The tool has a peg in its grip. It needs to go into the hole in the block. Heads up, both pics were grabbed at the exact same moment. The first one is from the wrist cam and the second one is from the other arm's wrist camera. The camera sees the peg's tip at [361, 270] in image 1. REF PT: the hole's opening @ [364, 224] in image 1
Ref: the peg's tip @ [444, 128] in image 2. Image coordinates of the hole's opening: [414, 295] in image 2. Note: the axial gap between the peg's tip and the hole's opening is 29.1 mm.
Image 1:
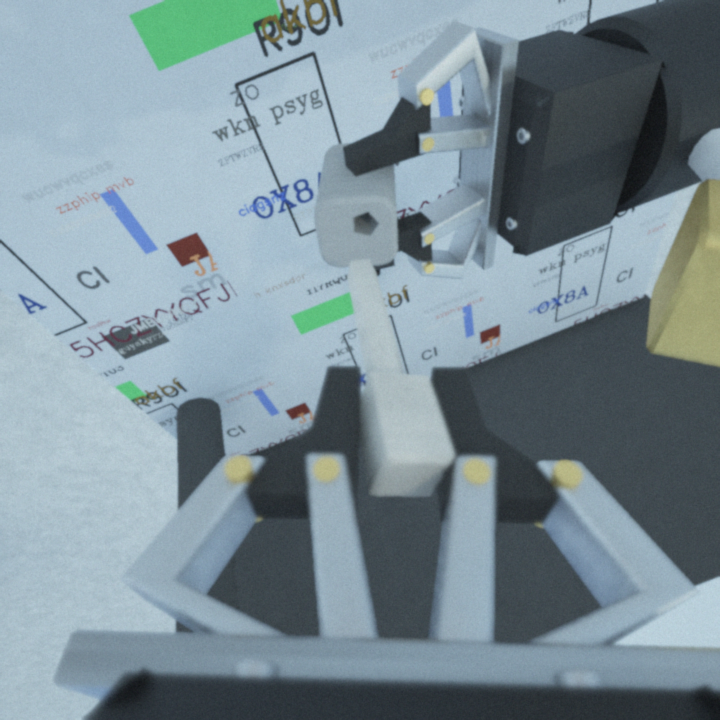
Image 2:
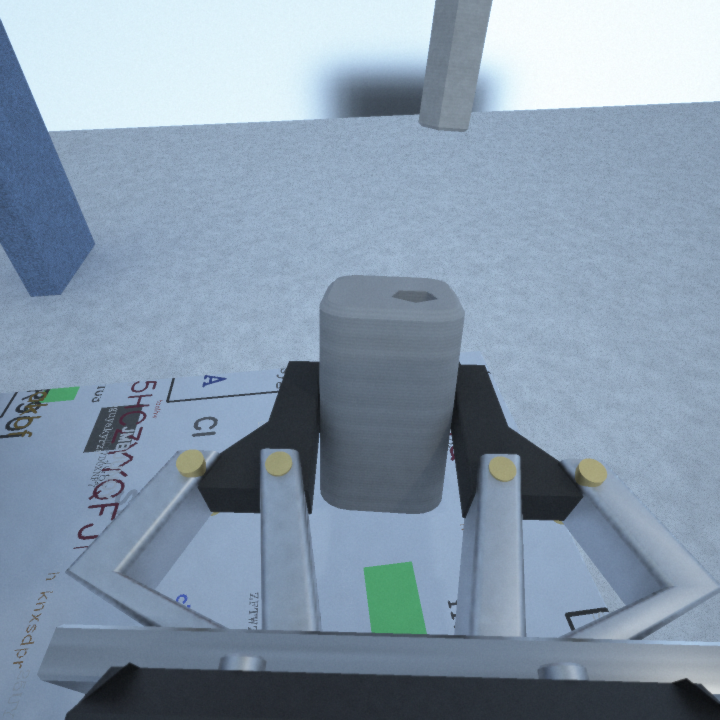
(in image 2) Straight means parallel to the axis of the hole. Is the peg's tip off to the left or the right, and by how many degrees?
The left, 4.6°

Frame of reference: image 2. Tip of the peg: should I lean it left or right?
Right.

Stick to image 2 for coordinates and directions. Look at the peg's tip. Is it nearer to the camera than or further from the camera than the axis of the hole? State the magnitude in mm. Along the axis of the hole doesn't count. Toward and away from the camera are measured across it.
1 mm further

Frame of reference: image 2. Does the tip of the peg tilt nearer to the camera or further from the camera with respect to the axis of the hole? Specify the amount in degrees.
8.9° further

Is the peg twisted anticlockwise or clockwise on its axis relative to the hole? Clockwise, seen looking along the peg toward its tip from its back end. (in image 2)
clockwise
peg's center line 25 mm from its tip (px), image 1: [373, 323]
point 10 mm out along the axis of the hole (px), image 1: [364, 241]
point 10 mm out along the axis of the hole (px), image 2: [418, 243]
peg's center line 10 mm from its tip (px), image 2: [455, 58]
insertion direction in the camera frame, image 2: [-0.03, 0.92, 0.39]
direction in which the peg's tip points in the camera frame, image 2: [-0.09, 0.84, 0.54]
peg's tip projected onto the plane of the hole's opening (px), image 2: [428, 295]
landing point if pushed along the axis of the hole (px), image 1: [363, 217]
